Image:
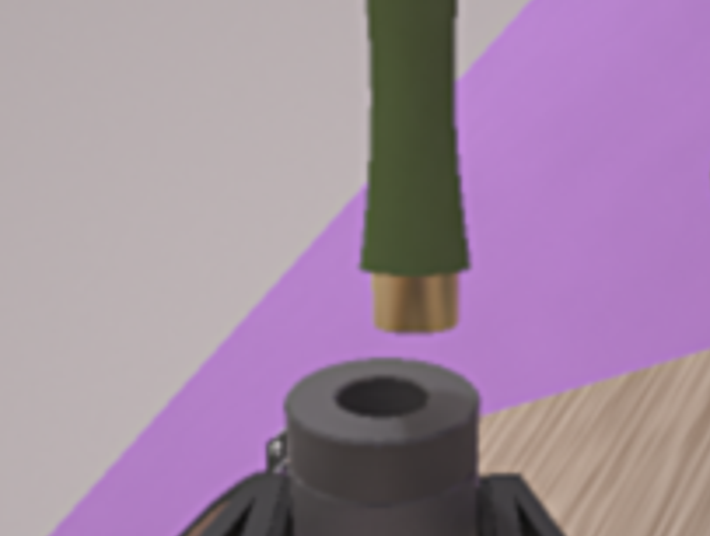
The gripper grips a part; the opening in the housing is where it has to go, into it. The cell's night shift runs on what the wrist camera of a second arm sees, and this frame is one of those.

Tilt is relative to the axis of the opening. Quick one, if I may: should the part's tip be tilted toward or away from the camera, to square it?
Away
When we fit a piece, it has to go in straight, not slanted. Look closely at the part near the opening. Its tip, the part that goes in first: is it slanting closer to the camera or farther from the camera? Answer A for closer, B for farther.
A
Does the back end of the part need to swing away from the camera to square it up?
No
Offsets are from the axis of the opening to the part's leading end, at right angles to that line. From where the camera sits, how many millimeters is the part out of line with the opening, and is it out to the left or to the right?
4 mm, to the right
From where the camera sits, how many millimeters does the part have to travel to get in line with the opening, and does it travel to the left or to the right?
4 mm, to the left
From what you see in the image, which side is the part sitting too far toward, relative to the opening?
The right
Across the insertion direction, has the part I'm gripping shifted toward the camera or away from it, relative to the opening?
It has shifted away from the camera.
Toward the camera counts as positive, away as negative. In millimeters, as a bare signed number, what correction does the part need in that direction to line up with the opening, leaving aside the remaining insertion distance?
2
